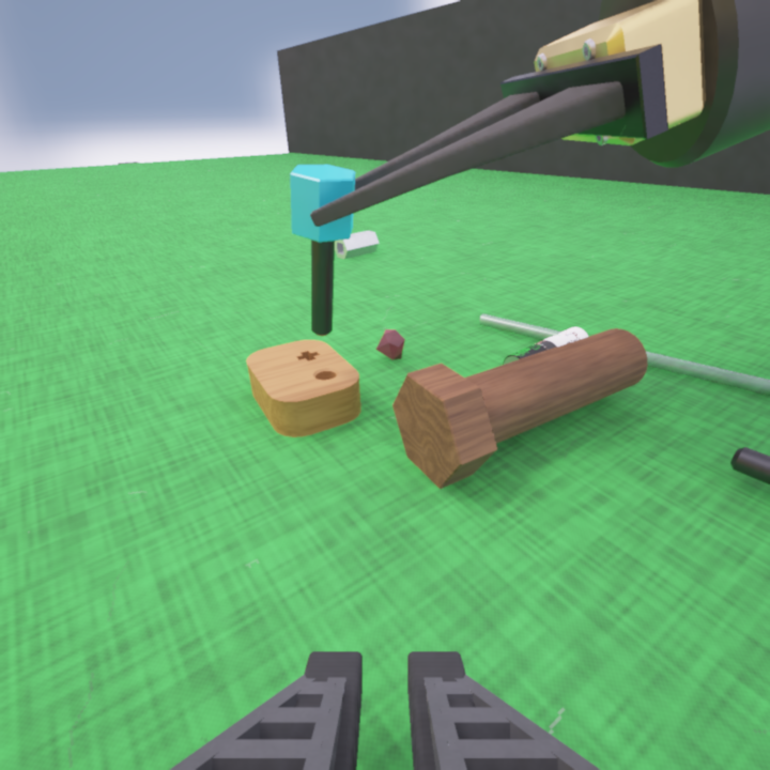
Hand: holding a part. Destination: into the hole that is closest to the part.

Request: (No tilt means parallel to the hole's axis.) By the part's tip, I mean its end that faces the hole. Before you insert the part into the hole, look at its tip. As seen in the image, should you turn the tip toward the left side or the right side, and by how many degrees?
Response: The right side, 5 degrees
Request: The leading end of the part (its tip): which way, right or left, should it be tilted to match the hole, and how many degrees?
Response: Right, 5°
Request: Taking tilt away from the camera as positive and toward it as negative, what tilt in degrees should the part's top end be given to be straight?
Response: +7°
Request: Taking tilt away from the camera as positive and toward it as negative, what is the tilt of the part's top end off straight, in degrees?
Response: -7°
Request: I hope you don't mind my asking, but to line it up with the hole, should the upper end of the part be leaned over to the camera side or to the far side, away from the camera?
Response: Far side
